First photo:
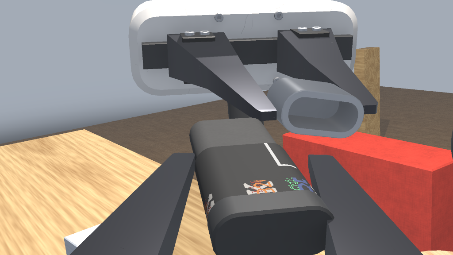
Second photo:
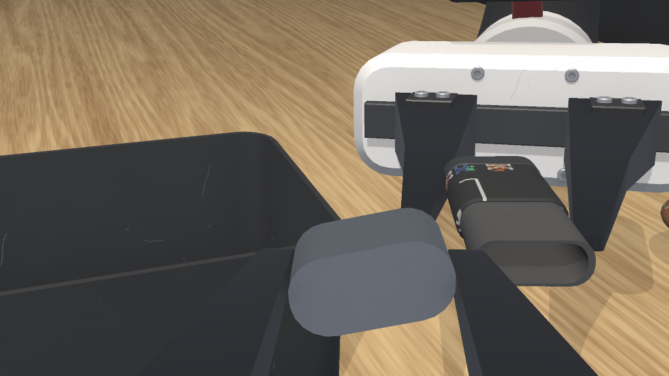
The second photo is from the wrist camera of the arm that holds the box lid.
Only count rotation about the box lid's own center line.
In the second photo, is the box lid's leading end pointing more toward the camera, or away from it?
away

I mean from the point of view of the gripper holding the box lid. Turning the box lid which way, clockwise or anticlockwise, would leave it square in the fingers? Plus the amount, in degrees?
11° clockwise

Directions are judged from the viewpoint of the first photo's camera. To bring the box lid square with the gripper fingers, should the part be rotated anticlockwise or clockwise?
anticlockwise
